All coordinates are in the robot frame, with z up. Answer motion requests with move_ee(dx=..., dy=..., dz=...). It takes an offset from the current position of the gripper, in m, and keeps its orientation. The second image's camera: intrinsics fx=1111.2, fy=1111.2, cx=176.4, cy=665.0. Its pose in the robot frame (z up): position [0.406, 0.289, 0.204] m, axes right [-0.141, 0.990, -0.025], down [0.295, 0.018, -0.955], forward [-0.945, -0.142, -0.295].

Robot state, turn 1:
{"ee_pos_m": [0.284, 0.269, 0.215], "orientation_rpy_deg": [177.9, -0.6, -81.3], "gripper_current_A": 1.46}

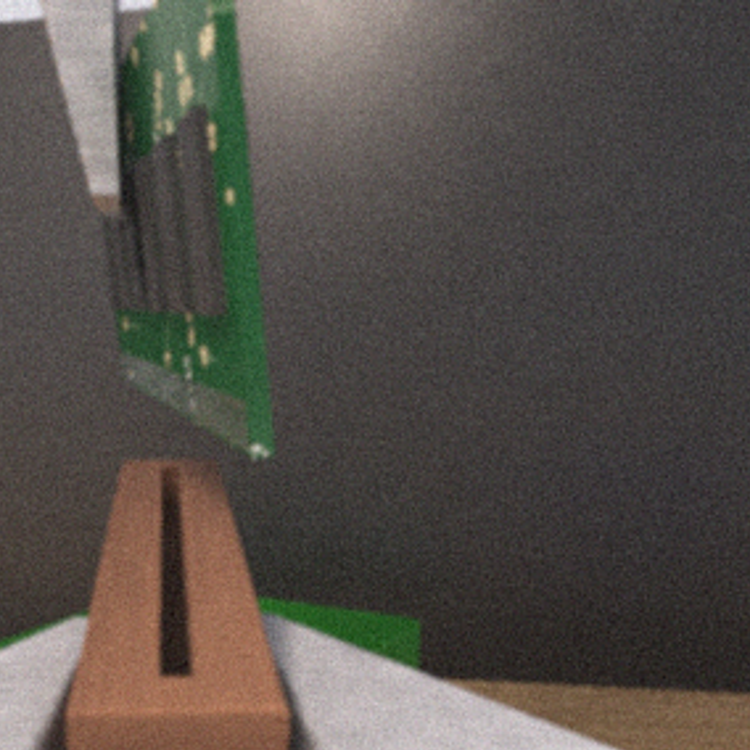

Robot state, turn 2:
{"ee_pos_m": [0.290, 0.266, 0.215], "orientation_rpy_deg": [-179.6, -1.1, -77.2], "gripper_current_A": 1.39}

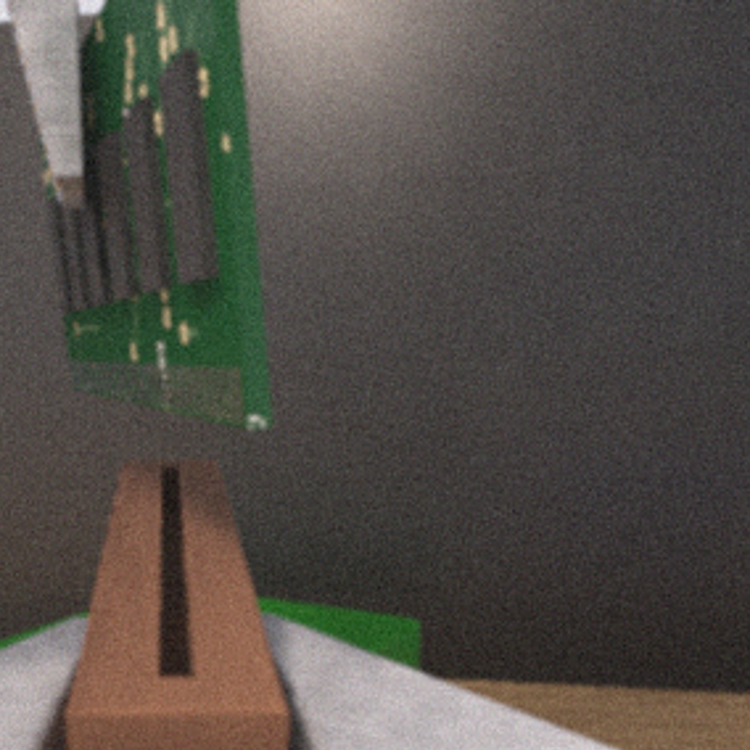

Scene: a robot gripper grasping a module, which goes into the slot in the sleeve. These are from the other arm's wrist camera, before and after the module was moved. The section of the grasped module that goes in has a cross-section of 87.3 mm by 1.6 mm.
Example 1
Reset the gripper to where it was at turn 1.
move_ee(dx=-0.006, dy=0.003, dz=0.000)
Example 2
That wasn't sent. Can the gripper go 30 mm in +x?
move_ee(dx=0.030, dy=0.000, dz=0.000)
